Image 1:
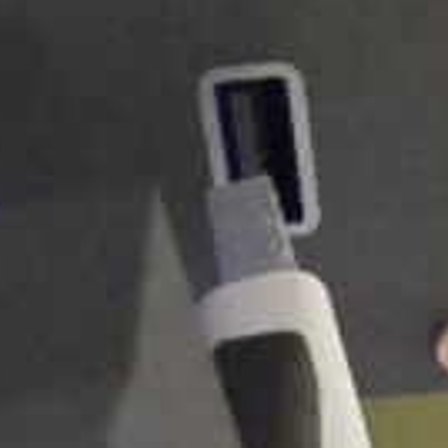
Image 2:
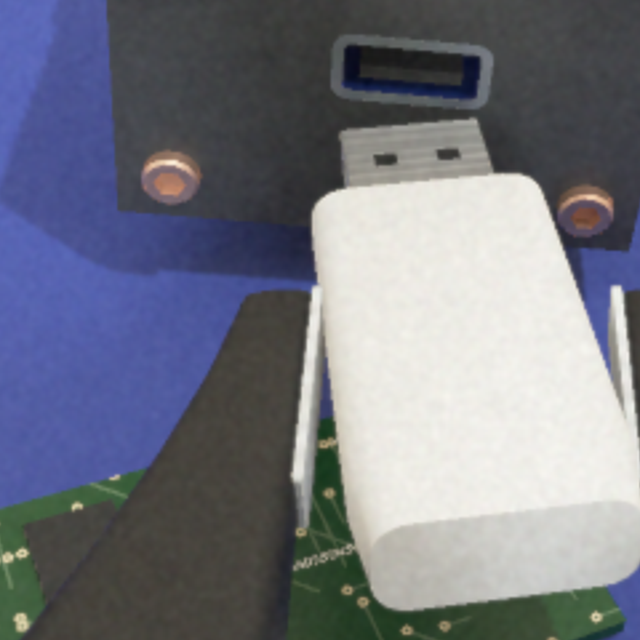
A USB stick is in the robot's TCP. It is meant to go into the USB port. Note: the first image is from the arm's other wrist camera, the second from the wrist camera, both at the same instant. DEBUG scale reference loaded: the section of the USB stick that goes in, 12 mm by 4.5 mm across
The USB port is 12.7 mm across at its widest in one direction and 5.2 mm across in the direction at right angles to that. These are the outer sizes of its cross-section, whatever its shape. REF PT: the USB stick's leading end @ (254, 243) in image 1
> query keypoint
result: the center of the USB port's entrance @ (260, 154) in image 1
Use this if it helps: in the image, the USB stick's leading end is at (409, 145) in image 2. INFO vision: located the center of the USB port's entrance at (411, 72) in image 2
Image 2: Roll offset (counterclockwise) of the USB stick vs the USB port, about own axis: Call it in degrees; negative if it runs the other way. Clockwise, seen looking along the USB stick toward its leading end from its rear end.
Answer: 6
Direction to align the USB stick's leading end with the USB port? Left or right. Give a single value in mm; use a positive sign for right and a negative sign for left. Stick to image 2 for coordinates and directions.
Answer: 0
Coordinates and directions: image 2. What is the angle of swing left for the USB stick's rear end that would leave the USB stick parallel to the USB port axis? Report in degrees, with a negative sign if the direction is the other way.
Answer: 8
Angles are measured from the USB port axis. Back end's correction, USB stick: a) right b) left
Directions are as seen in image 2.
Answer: b
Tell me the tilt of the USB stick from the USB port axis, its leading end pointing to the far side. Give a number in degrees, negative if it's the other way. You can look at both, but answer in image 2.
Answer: 8
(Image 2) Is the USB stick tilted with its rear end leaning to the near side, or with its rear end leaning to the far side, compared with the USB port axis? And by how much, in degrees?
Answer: Near side, 8 degrees
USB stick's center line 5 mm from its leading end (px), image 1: (265, 294)
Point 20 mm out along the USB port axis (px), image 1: (257, 328)
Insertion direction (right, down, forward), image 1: [-0.01, -0.66, 0.75]
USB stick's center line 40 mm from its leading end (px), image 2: (484, 453)
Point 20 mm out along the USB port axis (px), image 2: (405, 212)
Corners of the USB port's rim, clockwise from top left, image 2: (344, 43), (482, 55), (476, 100), (341, 89)
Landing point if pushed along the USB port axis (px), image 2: (412, 75)
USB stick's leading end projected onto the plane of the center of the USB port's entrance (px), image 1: (256, 156)
